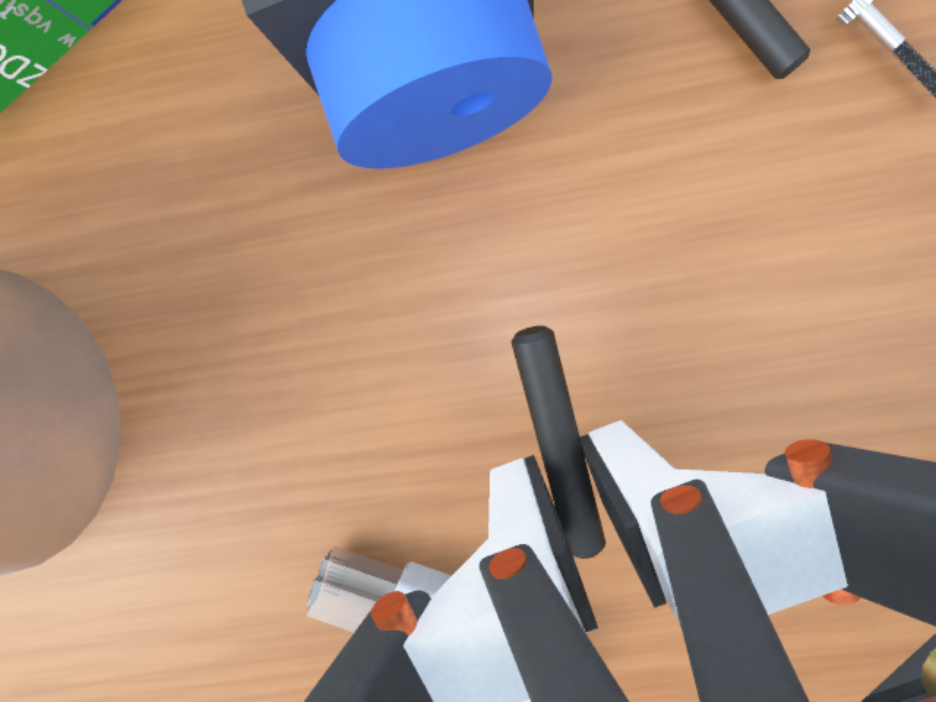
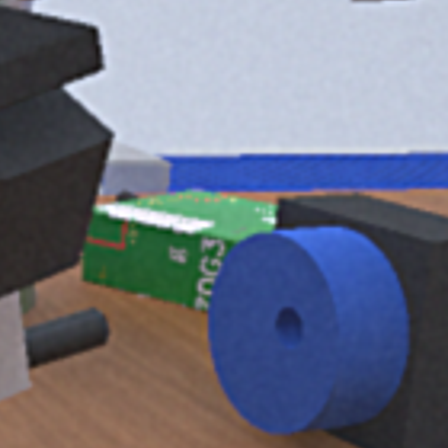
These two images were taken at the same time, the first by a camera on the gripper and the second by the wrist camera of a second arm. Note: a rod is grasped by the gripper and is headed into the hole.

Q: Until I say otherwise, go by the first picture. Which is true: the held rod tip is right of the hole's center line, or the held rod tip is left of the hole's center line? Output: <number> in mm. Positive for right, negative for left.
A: -2.6

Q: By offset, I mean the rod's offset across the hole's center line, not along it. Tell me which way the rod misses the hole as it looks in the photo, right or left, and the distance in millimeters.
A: Left, 2.6 millimeters

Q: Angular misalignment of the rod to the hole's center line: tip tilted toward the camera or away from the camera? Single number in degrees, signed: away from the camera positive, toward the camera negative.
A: -13

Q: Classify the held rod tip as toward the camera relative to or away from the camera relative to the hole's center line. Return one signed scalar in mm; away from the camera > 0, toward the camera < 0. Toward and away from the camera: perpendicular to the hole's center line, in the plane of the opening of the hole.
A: -2.8

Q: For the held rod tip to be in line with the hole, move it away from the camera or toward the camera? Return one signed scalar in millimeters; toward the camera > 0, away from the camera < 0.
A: -2.8
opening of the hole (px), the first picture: [472, 104]
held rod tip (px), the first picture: [530, 330]
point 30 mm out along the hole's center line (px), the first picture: [533, 286]
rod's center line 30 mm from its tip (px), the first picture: [574, 501]
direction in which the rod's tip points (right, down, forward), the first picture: [-0.27, -0.93, -0.24]
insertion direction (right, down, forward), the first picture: [-0.32, -0.95, -0.01]
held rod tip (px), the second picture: [102, 325]
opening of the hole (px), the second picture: [289, 327]
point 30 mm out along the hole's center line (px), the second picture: [142, 342]
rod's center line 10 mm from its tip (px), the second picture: [48, 342]
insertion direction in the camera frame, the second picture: [0.92, -0.09, 0.39]
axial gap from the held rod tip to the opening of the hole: 36.3 mm
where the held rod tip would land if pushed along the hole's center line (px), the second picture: [280, 308]
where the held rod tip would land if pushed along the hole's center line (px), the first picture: [454, 104]

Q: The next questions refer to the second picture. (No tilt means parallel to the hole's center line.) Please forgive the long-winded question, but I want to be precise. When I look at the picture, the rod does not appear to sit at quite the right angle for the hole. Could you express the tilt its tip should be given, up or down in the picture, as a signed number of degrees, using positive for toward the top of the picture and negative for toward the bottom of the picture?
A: -11°

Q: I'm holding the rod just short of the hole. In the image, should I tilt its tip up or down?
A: Down

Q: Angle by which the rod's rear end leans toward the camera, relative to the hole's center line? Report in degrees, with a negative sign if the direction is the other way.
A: -8

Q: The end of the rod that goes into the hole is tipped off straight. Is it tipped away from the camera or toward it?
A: toward
